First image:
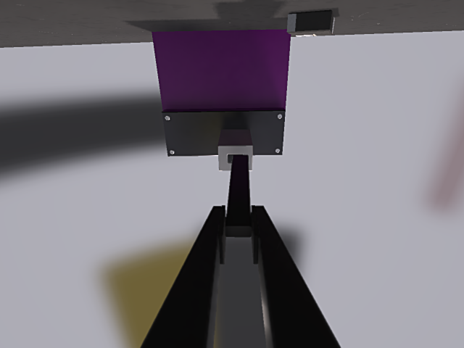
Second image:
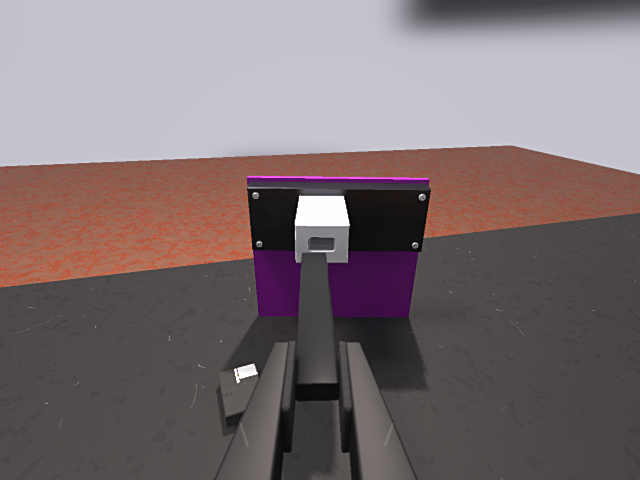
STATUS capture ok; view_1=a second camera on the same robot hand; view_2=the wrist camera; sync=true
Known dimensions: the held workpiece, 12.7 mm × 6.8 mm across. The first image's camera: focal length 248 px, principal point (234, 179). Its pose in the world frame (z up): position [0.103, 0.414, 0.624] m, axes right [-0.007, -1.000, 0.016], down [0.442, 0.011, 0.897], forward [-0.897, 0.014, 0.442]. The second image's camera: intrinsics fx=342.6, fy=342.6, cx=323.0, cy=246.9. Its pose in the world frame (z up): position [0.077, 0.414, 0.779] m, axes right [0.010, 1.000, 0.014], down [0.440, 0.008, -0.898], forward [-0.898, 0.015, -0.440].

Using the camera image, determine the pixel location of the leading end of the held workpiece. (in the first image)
(240, 158)

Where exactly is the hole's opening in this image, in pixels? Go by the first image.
(235, 158)

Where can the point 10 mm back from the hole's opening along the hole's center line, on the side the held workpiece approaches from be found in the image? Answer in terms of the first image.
(235, 163)

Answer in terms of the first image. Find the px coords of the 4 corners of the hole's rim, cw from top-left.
(227, 154), (243, 154), (243, 162), (227, 162)

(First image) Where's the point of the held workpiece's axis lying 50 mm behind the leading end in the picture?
(239, 191)

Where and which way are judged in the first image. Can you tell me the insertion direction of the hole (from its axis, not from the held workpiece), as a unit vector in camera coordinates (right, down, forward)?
[0.01, -0.44, 0.90]

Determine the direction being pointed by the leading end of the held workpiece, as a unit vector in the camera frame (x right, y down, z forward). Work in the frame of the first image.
[0.03, -0.48, 0.88]

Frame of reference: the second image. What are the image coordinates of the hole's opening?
(321, 244)

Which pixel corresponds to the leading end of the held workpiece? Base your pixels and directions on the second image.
(314, 258)

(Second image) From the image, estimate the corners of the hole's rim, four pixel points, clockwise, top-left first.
(309, 238), (334, 238), (334, 251), (309, 250)

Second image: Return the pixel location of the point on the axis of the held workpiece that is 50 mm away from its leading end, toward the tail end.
(315, 315)

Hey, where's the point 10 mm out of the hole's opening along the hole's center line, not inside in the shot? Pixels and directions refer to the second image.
(322, 253)

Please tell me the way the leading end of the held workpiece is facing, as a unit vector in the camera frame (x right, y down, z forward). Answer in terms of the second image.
[-0.04, -0.40, 0.91]

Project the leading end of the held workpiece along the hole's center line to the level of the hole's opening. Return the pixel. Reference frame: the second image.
(314, 250)

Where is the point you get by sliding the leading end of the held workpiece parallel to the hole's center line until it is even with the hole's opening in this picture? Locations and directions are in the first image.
(240, 154)

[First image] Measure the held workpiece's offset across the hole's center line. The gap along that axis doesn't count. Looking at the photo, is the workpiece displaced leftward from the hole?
No

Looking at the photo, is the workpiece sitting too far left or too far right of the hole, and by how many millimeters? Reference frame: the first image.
Too far right, 4 mm

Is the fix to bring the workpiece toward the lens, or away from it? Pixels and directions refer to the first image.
Away from the lens, 3 mm.

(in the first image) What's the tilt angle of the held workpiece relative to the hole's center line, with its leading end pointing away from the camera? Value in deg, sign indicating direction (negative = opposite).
-2
